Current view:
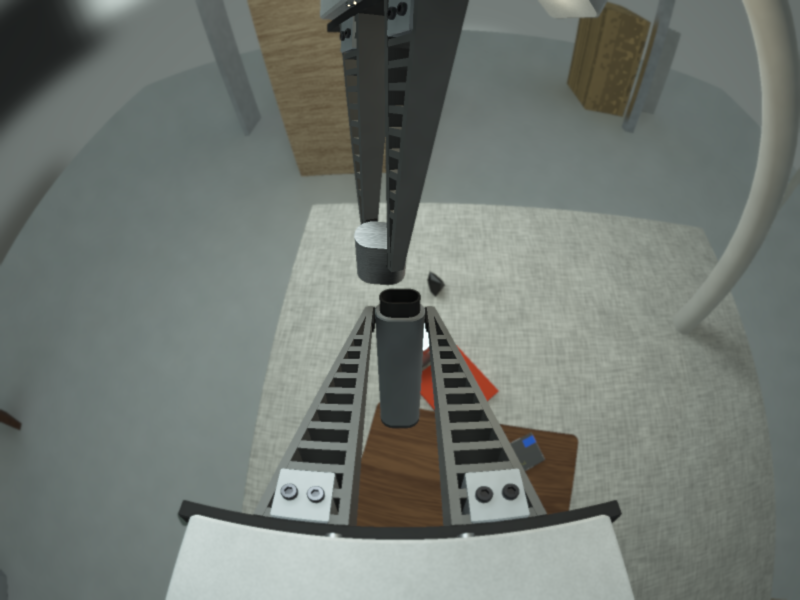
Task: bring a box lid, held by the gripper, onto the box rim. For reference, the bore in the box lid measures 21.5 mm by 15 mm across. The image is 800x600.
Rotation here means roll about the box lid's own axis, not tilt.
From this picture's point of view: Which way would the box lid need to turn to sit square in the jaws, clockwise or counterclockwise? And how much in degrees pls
Counterclockwise, 31°
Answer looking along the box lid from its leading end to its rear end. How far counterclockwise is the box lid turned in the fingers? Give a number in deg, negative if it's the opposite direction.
+31
